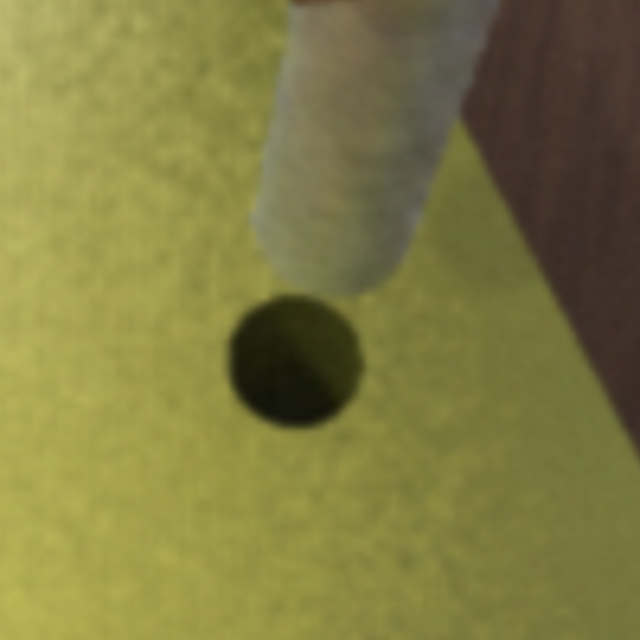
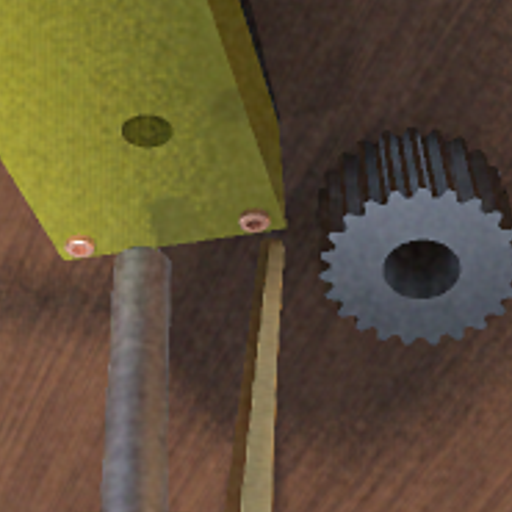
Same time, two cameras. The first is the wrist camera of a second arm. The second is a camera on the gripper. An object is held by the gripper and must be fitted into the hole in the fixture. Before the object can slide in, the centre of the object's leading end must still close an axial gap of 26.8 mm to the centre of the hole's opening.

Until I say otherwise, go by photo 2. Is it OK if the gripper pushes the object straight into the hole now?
Yes. It's lined up and straight, so slide it straight in.
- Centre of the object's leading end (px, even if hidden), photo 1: [331, 227]
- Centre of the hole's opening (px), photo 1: [294, 361]
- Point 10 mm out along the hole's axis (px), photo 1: [307, 316]
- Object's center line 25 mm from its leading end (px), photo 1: [380, 51]
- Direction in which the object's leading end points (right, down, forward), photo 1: [-0.07, 0.45, 0.89]
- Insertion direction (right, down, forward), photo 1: [-0.07, 0.45, 0.89]
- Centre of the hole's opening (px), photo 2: [147, 131]
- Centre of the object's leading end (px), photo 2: [142, 258]
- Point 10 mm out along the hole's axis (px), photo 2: [145, 175]
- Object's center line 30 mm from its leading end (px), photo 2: [136, 438]
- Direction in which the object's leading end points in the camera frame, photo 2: [0.00, -0.70, 0.72]
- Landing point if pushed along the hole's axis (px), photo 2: [147, 131]
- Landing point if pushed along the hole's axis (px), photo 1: [294, 361]
